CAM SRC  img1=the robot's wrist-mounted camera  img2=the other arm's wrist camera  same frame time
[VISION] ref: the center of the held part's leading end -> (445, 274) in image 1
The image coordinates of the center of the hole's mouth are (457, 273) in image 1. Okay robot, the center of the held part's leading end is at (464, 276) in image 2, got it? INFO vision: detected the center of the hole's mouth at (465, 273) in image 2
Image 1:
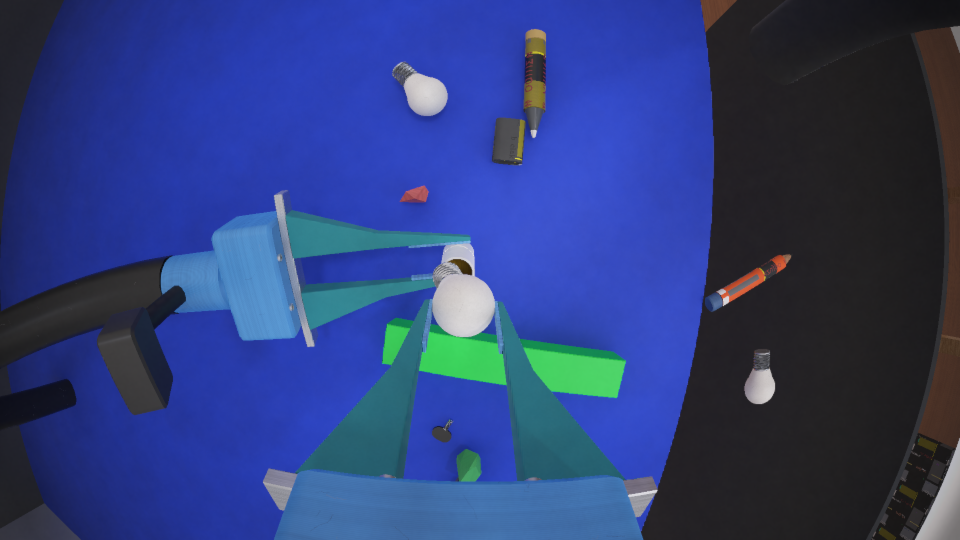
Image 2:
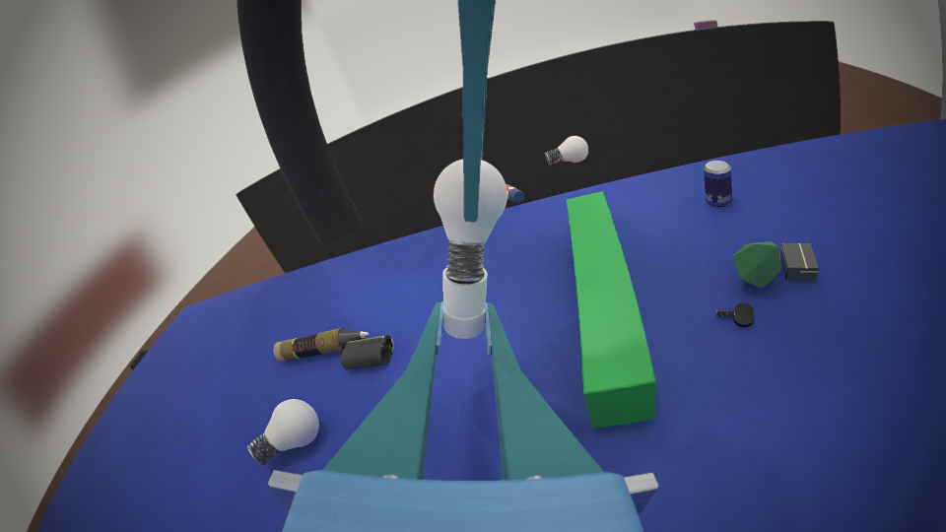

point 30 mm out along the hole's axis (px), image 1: (455, 296)
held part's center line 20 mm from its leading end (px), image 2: (467, 232)
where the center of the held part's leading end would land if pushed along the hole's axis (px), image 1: (446, 272)
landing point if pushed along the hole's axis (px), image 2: (464, 281)
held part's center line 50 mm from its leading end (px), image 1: (471, 319)
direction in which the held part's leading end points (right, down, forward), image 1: [-0.32, -0.42, 0.85]
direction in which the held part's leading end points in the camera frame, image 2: [-0.07, 0.97, 0.24]
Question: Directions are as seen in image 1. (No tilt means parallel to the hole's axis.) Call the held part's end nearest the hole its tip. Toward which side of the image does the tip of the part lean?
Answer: Left
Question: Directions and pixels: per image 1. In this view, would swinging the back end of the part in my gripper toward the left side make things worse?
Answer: No
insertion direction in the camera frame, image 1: [-0.03, -0.40, 0.92]
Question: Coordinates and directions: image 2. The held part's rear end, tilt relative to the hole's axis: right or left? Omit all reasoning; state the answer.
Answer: right
